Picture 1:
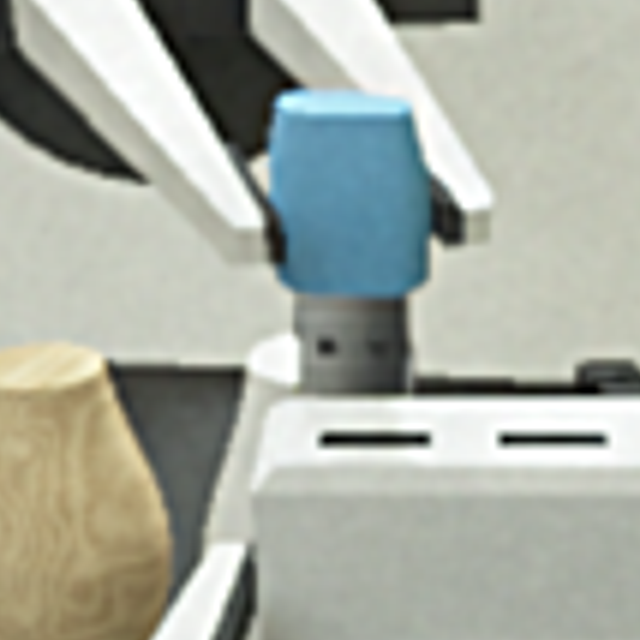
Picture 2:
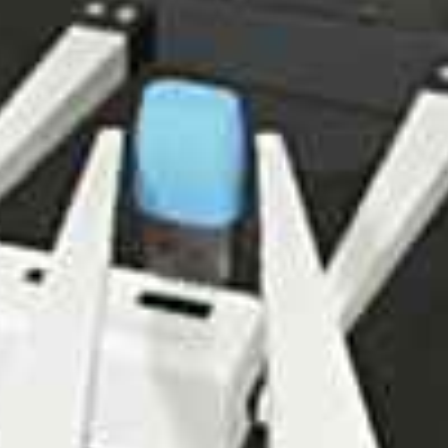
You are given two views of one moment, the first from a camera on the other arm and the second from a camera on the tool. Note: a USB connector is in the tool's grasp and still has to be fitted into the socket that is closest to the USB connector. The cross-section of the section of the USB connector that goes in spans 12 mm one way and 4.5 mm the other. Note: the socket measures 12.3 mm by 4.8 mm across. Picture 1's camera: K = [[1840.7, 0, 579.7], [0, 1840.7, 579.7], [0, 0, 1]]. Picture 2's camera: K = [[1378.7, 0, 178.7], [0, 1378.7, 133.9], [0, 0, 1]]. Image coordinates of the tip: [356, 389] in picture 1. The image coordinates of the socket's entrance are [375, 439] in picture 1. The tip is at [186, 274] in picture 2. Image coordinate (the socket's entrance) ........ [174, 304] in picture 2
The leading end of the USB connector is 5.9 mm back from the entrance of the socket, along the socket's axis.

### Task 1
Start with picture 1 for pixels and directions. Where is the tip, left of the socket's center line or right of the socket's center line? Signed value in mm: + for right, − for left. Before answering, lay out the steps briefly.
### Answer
Tip at [356, 389], socket at [375, 439]
Gap along the axis ≈ 5.9 mm
Pushed straight in, it lands at [358, 439]
Its miss has a component of 17.2 px left
Scale that way ≈ 9.39 px/mm
Offset = 17.2 / 9.39 = 1.8 mm
So: -1.8
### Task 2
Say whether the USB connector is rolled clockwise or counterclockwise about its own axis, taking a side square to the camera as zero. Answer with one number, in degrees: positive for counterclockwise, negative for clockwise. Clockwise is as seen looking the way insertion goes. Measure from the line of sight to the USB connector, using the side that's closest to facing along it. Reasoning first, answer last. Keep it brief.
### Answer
Across its tip, its midline runs from [299, 388] to [413, 390]
Square to the camera, that would run from [299, 390] to [413, 387]
So it's rolled about 6° clockwise
So: -6
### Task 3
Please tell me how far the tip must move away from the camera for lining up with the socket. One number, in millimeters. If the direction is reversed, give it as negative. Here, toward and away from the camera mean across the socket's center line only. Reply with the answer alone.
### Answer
0.0
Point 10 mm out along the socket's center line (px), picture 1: [373, 352]
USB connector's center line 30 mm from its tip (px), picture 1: [346, 105]
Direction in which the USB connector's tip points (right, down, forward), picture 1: [-0.03, 0.87, 0.49]
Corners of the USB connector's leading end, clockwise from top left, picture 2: [155, 258], [228, 275], [218, 291], [144, 274]
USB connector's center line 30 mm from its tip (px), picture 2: [190, 98]
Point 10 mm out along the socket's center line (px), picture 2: [175, 250]
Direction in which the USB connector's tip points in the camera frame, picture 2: [-0.02, 0.88, 0.47]
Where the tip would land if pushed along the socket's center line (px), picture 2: [185, 306]
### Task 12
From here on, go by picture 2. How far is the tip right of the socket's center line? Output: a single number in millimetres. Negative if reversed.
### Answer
+1.8
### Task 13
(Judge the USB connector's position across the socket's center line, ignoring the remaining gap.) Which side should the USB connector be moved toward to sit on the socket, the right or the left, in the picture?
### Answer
left
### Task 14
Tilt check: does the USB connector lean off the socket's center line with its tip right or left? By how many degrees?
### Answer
0°
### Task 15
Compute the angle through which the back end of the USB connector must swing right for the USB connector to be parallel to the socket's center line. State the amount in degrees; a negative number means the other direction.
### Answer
0
